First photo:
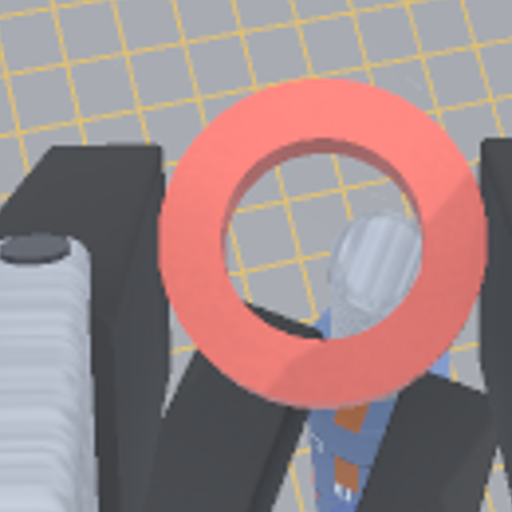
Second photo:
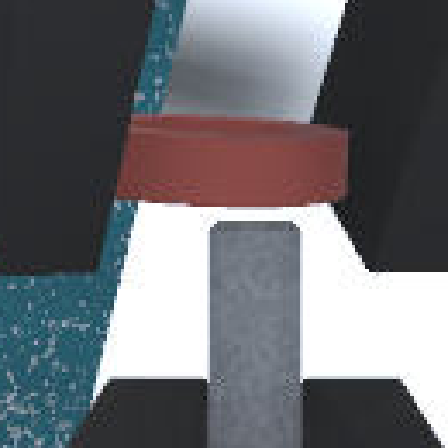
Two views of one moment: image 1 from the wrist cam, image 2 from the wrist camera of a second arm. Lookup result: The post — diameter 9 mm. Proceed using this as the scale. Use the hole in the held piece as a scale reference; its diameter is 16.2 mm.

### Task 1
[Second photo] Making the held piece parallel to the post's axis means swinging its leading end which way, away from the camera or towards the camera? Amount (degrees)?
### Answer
8° towards
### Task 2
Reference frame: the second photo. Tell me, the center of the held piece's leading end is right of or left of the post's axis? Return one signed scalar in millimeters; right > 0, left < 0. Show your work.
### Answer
Leading end at (207, 189), post at (255, 219)
Gap along the axis ≈ 2.9 mm
Pushed straight on, it lands at (207, 219)
Its miss has a component of 47.6 px left
Scale that way ≈ 10.52 px/mm
Offset = 47.6 / 10.52 = 4.5 mm
=> -4.5
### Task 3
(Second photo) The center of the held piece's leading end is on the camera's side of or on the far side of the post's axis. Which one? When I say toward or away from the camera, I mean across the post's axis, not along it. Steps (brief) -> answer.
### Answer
The second photo: leading end at (207, 189), post at (255, 219)
The first photo: leading end at (323, 249), post at (382, 257)
Let g be the gap along the axis, d the offset away from the second photo's camera, and s the offset to the right in the second photo
s ≈ -4.5 mm
In the second photo it looks 2.9 mm out along the axis: 1.0 g = 2.9
In the first photo it looks 0.4 mm out along the axis: 0.3 g + 0.91 d - 0.28 s = 0.4
Solving: g = 2.9 mm, d = -1.9 mm
=> camera's side
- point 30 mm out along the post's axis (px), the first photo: (390, 128)
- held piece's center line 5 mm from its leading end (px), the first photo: (322, 239)
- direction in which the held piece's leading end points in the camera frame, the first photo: [0.01, 0.25, 0.97]
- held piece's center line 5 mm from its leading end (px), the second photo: (209, 135)
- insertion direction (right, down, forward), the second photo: [0.00, 1.00, 0.08]
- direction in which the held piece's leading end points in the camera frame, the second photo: [-0.05, 0.98, 0.21]
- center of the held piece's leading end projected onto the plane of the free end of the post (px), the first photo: (324, 259)
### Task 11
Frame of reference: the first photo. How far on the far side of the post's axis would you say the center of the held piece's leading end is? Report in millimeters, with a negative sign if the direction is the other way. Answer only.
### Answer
-0.2
